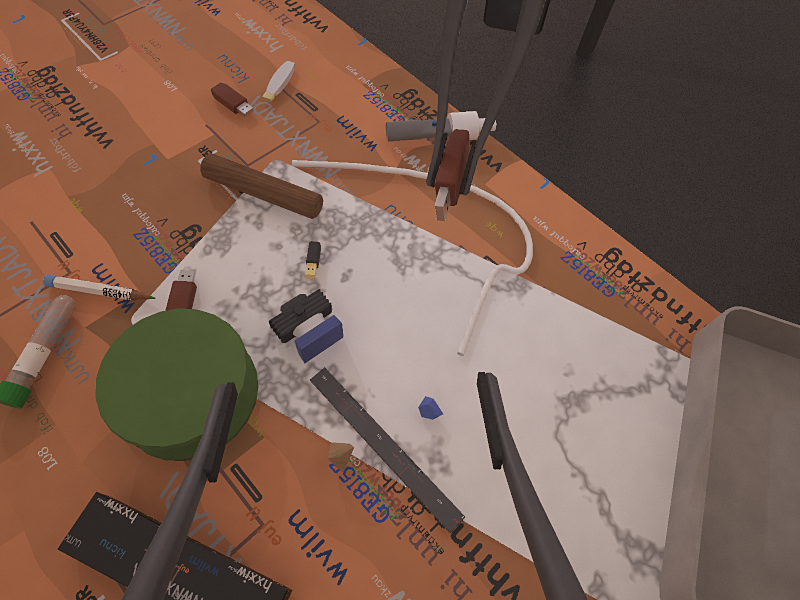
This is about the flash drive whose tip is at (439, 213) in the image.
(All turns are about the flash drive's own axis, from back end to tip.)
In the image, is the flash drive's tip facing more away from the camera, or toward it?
Toward
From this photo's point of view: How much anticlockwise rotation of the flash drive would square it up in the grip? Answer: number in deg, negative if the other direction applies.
-13
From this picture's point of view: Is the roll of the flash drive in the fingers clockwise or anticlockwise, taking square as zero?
Anticlockwise
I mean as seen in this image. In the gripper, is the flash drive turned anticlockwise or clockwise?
Anticlockwise
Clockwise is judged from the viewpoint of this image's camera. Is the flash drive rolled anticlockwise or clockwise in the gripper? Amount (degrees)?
13° anticlockwise
